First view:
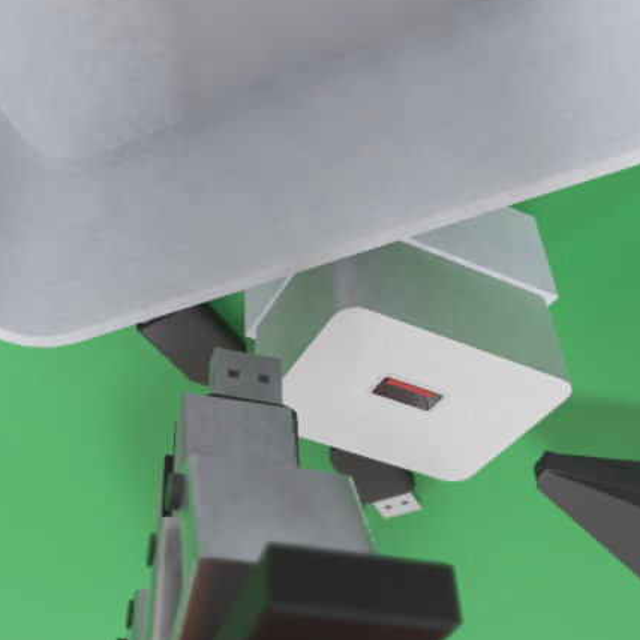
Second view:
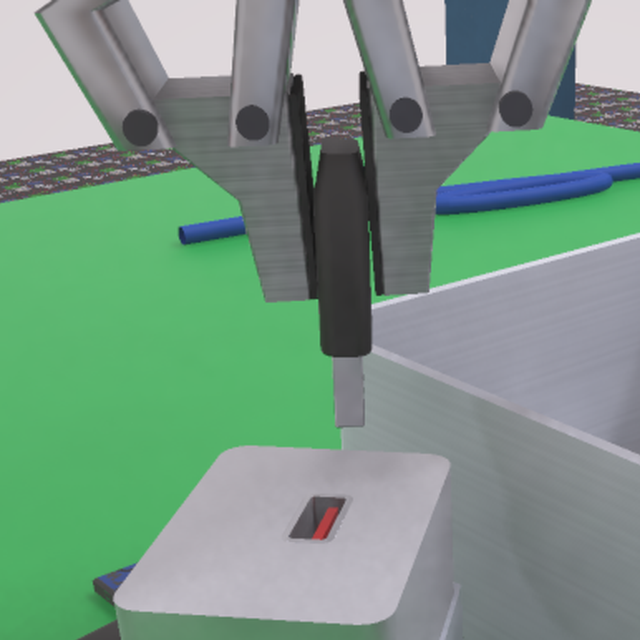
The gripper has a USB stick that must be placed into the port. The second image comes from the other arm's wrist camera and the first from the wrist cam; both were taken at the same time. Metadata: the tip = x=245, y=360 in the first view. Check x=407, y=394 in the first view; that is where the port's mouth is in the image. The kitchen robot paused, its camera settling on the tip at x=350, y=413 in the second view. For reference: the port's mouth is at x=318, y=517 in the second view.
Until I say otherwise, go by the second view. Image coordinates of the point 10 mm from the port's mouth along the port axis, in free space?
x=312, y=450
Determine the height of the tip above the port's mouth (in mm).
2.1 mm
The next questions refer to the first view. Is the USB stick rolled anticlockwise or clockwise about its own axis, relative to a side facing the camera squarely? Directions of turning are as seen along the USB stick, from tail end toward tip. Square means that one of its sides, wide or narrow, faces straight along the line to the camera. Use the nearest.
clockwise
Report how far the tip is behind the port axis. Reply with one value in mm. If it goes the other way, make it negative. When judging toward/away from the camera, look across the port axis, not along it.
-15.2
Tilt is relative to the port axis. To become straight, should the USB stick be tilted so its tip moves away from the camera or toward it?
It should be tilted so its tip moves toward the camera.
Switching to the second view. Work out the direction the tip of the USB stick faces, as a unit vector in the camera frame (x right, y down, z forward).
[-0.02, 0.87, 0.49]
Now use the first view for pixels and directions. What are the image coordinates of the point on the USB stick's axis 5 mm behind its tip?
x=245, y=381
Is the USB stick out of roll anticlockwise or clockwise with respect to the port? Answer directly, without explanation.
anticlockwise
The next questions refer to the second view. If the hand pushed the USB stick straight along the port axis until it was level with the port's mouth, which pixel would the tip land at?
x=350, y=425
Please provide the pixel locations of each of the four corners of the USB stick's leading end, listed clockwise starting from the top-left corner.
x=336, y=400, x=364, y=399, x=364, y=427, x=335, y=428
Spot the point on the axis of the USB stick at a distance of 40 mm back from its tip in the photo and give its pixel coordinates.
x=339, y=149
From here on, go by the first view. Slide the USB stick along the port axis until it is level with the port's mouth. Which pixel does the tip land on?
x=245, y=352
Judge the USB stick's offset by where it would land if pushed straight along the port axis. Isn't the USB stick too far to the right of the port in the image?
No
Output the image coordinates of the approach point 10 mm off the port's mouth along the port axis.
x=413, y=437
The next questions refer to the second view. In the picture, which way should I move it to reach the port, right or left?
left
